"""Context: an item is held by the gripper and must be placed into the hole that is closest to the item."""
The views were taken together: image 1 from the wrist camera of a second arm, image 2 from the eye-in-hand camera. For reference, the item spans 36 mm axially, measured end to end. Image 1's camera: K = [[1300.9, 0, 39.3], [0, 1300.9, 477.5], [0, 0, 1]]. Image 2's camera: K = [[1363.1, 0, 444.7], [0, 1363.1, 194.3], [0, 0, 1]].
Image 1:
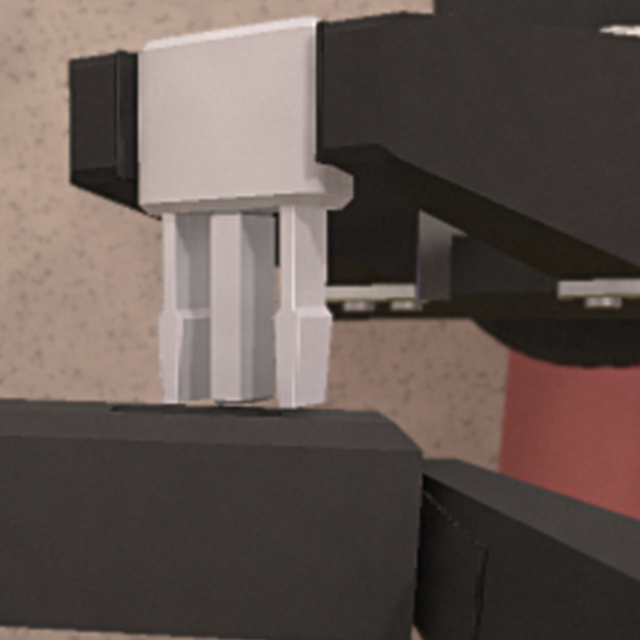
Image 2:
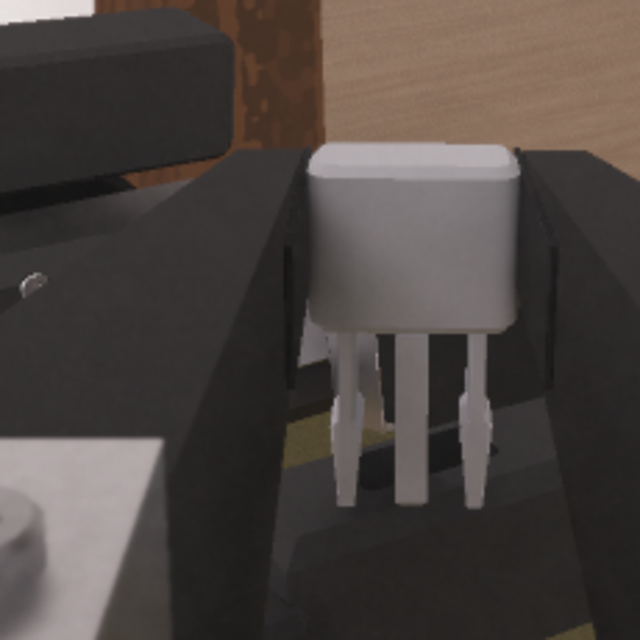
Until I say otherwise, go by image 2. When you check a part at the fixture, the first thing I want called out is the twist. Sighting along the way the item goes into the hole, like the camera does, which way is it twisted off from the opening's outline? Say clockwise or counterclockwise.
clockwise
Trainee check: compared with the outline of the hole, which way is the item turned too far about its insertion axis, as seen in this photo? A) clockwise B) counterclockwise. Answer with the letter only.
A
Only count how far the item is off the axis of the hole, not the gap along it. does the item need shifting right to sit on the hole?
yes
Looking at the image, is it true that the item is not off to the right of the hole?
Yes
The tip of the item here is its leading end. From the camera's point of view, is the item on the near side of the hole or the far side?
The near side.
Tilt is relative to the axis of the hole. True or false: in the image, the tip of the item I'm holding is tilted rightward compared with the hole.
False
